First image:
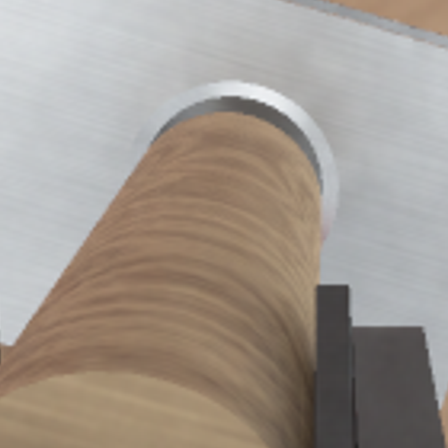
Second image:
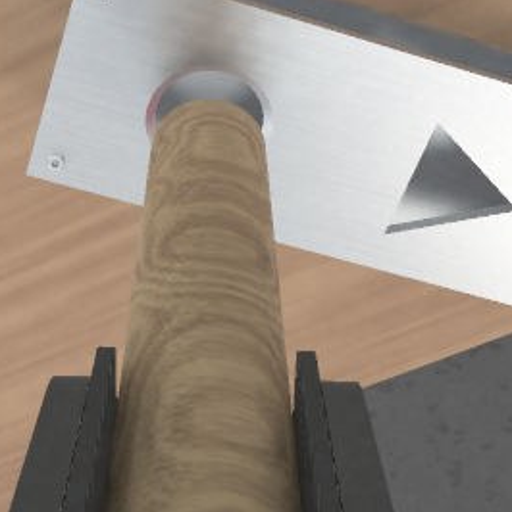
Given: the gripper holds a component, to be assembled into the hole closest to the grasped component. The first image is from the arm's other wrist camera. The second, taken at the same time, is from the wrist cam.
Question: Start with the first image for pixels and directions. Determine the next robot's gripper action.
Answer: It's lined up and straight, so push it straight in.

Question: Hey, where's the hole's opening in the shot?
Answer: (230, 189)

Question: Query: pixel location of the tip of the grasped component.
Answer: (225, 208)

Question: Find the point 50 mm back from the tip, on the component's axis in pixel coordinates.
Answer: (187, 325)

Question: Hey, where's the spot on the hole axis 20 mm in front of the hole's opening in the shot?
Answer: (221, 223)

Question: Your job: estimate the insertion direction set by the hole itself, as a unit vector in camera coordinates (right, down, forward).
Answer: [0.00, -0.25, 0.97]

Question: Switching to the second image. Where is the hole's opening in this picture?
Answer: (209, 123)

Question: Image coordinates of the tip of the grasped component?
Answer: (208, 150)

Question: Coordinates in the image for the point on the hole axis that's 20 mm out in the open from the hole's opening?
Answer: (207, 171)

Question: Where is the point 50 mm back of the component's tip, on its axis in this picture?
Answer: (205, 311)

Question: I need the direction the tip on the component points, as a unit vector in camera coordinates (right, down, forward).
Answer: [-0.01, -0.43, 0.90]

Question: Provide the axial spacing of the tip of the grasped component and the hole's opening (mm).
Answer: 11.7 mm

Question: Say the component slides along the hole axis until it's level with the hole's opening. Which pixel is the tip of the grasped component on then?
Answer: (209, 123)

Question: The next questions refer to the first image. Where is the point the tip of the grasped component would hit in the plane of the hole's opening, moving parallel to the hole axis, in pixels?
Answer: (231, 189)

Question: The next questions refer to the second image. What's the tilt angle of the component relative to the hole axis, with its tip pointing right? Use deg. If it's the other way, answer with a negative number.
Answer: 0
